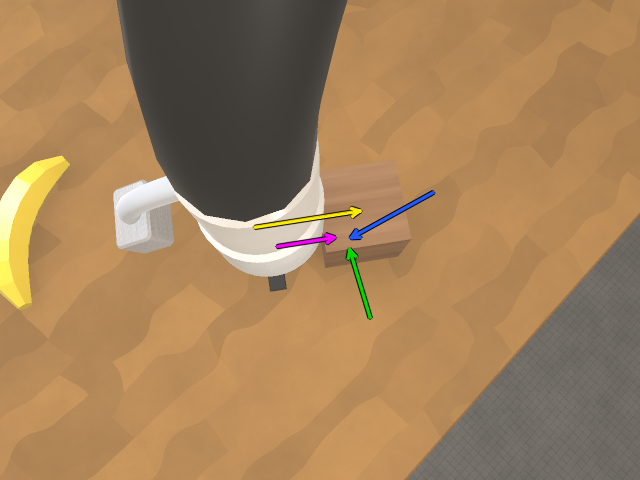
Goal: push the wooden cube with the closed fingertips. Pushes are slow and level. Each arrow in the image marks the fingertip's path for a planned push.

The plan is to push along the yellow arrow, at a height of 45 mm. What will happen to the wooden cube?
It slides along with almost no turn.
